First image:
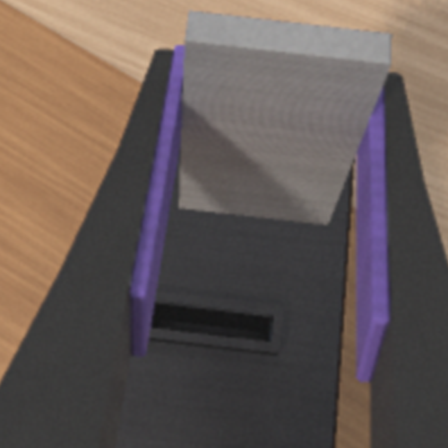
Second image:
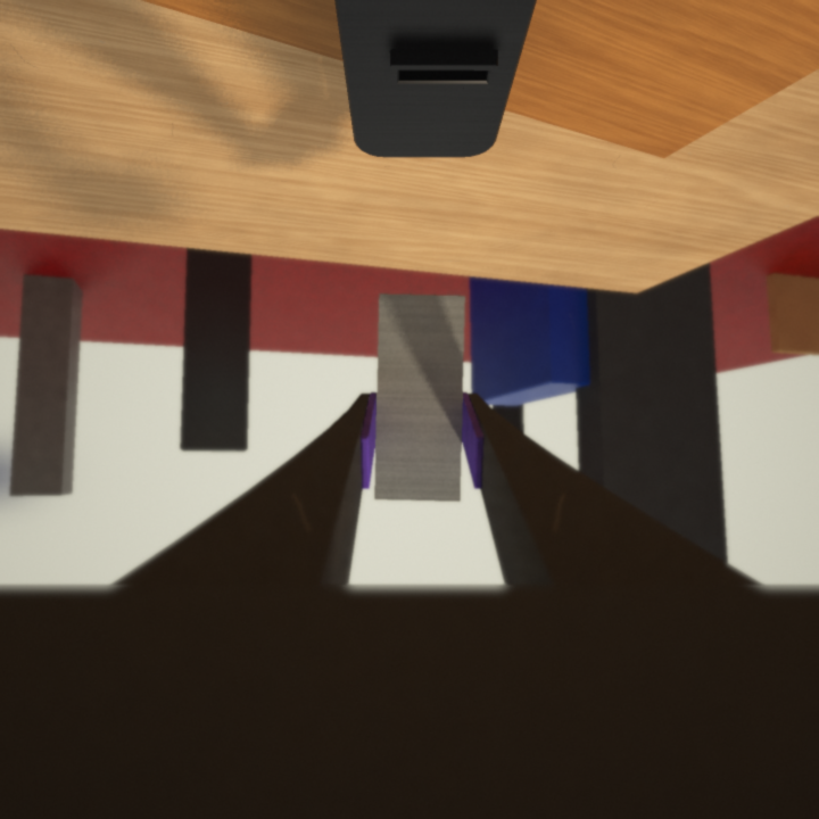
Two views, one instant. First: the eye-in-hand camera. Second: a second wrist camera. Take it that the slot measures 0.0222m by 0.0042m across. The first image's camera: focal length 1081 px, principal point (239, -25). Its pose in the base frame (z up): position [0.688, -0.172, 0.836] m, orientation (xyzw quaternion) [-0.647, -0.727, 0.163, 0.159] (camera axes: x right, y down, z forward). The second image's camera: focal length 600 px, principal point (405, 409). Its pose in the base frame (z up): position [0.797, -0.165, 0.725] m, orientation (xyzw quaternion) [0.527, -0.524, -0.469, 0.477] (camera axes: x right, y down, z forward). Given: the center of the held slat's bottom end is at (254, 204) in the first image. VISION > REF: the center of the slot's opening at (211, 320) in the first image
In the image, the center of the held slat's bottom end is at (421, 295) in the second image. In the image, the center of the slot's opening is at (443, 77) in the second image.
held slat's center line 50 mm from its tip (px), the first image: (287, 45)
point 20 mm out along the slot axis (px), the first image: (210, 302)
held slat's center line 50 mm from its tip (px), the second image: (417, 491)
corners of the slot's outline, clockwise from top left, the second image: (398, 71), (488, 71), (486, 82), (398, 82)
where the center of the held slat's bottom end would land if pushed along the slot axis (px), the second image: (420, 99)
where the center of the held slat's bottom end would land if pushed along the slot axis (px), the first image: (245, 275)

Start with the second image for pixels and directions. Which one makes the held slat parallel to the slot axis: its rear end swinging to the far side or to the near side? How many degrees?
near side, 5°

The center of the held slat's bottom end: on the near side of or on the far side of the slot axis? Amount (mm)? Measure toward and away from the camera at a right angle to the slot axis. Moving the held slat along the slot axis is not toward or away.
far side, 9 mm

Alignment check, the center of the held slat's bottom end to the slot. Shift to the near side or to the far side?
near side

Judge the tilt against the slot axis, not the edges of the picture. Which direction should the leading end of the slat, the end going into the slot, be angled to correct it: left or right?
left

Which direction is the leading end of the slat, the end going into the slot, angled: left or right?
right

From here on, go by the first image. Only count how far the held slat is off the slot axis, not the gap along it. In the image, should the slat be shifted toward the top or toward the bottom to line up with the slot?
Toward the bottom

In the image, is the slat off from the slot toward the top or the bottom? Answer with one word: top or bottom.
top
